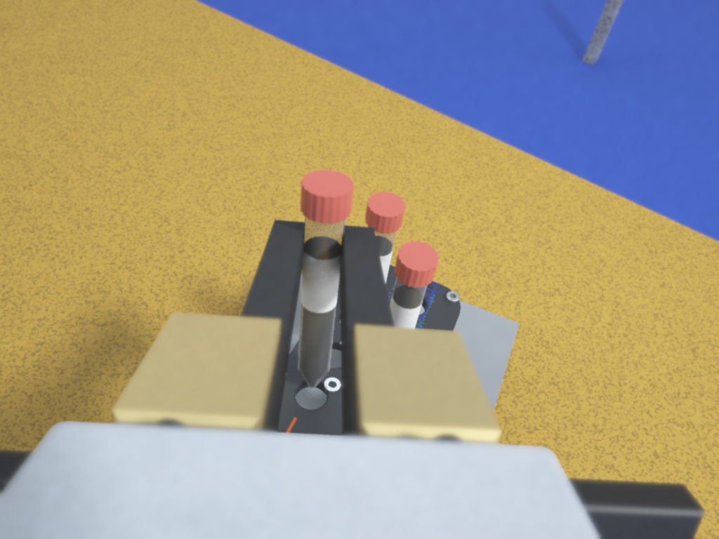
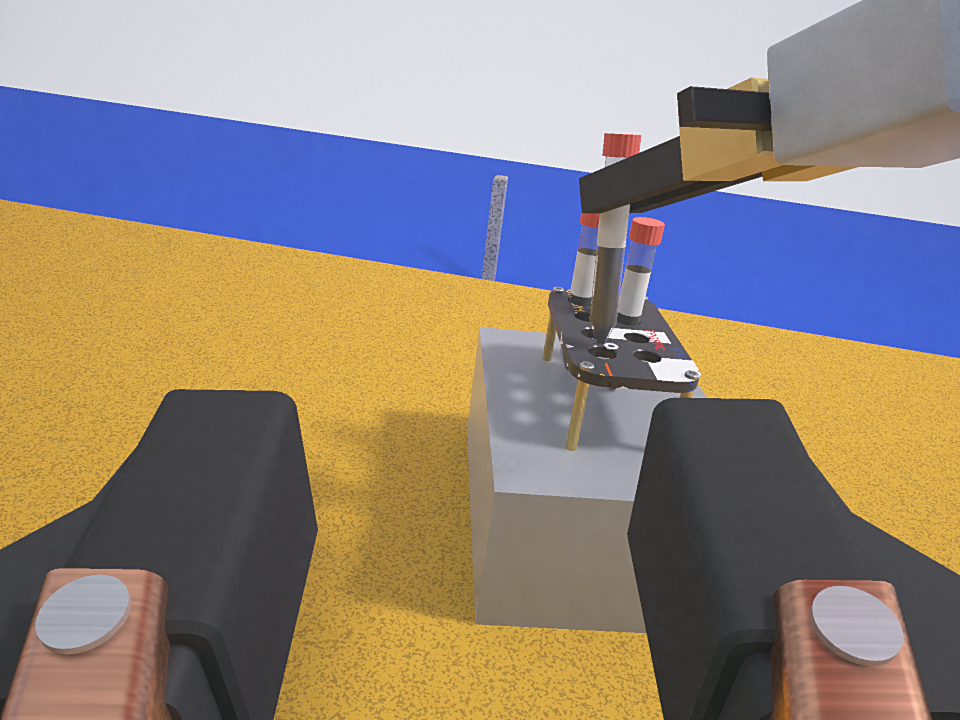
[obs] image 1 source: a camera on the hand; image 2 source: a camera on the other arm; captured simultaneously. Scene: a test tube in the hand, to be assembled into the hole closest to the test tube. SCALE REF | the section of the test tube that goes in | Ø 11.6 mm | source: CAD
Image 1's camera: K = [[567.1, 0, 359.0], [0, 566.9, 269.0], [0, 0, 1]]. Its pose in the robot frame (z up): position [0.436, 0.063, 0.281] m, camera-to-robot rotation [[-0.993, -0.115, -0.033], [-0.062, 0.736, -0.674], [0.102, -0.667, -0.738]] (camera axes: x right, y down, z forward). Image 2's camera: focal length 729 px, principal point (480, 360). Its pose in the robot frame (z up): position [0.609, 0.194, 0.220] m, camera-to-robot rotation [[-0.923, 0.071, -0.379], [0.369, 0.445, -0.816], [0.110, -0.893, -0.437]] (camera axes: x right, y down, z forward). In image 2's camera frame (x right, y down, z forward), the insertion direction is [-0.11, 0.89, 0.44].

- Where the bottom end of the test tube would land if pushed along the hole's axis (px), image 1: (312, 387)
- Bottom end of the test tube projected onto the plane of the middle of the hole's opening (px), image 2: (599, 349)
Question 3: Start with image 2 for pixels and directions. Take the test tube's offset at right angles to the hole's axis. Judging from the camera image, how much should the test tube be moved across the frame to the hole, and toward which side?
1.6 mm toward the right
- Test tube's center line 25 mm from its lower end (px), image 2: (606, 288)
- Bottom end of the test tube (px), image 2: (600, 345)
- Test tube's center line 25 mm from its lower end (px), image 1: (315, 338)
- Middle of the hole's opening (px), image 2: (602, 352)
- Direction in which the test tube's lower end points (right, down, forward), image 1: [-0.10, 0.77, 0.63]
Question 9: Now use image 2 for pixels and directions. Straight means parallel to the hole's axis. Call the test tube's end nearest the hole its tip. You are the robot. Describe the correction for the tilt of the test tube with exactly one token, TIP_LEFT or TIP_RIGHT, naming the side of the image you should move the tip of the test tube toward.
TIP_LEFT
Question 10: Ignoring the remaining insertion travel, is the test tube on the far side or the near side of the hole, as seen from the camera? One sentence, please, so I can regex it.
It is on the far side.
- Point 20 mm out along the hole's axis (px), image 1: (313, 365)
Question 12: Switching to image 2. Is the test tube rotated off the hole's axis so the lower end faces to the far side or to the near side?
Near side
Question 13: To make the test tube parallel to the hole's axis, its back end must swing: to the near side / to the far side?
Near side
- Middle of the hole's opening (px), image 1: (311, 394)
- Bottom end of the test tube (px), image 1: (312, 385)
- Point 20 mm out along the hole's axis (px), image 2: (611, 309)
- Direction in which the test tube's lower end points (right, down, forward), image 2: [-0.05, 0.95, 0.32]
